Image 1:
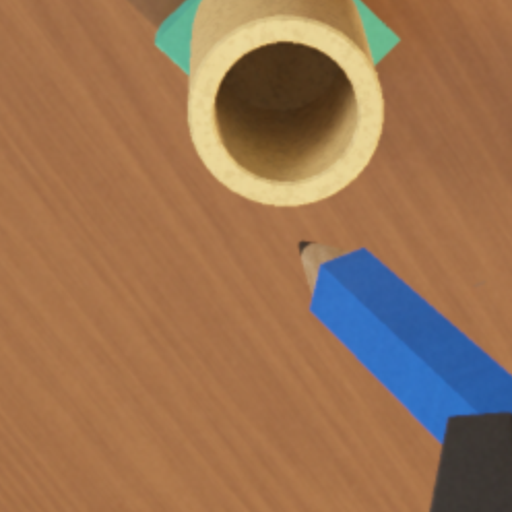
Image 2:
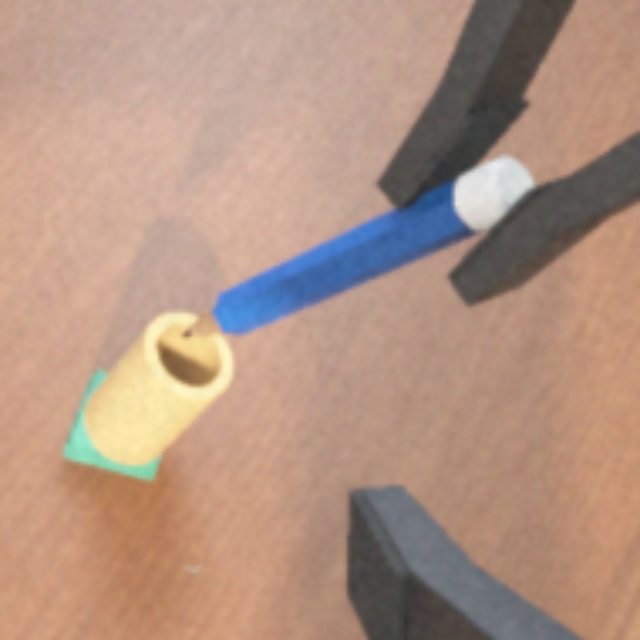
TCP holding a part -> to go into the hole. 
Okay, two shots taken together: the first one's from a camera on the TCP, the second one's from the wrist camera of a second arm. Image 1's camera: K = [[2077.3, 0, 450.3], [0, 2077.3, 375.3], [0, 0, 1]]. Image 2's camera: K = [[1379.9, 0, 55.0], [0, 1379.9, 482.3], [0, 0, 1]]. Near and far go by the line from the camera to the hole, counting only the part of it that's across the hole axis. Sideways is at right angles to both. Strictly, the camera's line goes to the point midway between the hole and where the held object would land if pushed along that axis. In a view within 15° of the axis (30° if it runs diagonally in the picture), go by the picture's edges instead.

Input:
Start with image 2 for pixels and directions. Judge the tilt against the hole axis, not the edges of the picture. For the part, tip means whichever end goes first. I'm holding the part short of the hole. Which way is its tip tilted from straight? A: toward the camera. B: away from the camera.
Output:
B
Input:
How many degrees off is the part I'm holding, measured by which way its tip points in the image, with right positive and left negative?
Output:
-14°
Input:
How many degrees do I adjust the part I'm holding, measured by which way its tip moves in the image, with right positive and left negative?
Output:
14°
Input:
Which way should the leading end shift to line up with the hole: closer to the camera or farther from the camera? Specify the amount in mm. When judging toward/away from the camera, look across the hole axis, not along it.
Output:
10 mm farther
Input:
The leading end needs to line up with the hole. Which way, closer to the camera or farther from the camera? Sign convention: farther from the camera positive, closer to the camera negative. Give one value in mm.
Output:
+10
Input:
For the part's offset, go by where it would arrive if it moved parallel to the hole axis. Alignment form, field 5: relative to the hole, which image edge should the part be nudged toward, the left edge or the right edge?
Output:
Right edge
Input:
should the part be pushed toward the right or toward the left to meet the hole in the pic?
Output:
toward the right
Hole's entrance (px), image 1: (286, 113)
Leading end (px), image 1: (302, 244)
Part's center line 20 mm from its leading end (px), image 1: (365, 303)
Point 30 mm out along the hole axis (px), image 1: (295, 195)
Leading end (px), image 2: (183, 335)
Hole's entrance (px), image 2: (190, 354)
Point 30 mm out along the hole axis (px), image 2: (258, 281)
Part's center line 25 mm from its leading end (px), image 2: (258, 301)
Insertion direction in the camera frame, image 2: [-0.37, 0.40, 0.84]
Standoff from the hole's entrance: 14 mm
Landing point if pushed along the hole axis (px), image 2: (153, 369)
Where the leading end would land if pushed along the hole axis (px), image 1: (297, 203)
